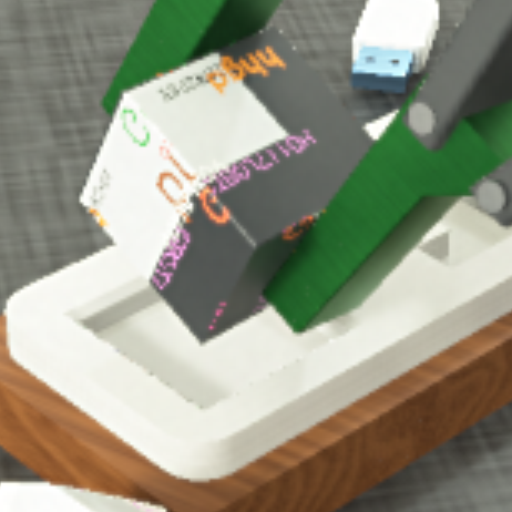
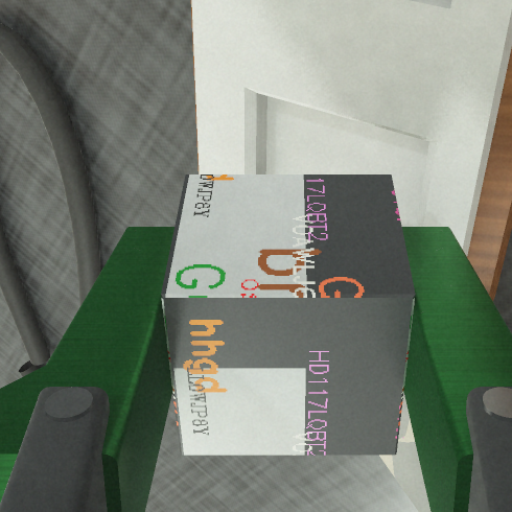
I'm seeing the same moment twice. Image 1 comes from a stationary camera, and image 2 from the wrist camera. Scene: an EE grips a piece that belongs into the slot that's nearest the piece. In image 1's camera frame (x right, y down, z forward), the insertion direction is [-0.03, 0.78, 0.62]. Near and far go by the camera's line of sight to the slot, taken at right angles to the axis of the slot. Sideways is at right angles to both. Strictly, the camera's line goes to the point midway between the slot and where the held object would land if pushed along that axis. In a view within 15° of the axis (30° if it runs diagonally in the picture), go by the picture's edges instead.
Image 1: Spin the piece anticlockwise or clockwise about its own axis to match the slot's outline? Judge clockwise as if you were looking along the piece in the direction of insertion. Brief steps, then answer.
Across its leading end, its midline runs from (151, 162) to (273, 306)
Matched to the slot, that would run from (154, 161) to (270, 307)
So it's rolled about 2° anticlockwise
Final answer: Clockwise

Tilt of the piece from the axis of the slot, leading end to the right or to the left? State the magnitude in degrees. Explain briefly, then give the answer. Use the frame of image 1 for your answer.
Leading end at (211, 233)
20 mm back along its center line: (250, 159)
If it were straight, that would be at (210, 126)
The difference has a component of 39.9 px to the right
At about 6.42 px/mm, that's 39.9 / 6.42 = 6.2 mm
Its rear end leans asin(6.2 / 20) = 18° that way, so its leading end points to the left
Final answer: Left, 18°

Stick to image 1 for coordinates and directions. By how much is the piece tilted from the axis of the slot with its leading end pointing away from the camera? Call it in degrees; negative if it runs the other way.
20

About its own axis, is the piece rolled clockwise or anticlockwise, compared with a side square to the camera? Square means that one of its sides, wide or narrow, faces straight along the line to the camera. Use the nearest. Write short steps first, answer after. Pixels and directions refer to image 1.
Across its leading end, its midline runs from (151, 162) to (273, 306)
Square to the camera, that would run from (124, 187) to (298, 279)
So it's rolled about 28° clockwise
Final answer: Clockwise
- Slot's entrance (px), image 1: (213, 318)
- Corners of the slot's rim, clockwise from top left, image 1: (76, 314), (222, 242), (350, 322), (204, 402)
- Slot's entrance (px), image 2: (329, 195)
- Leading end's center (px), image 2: (288, 252)
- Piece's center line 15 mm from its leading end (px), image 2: (288, 317)
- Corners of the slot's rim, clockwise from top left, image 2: (252, 96), (426, 146), (403, 290), (251, 235)
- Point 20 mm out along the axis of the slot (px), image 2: (280, 261)
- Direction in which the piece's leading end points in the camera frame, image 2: [0.00, -0.53, 0.85]
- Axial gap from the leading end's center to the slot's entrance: 17.1 mm
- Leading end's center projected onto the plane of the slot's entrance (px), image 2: (330, 196)
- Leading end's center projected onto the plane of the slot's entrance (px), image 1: (213, 319)

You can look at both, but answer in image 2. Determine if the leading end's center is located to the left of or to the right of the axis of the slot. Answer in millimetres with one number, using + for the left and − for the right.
-0.2

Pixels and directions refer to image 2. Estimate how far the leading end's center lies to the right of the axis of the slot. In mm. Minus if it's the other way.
0.2
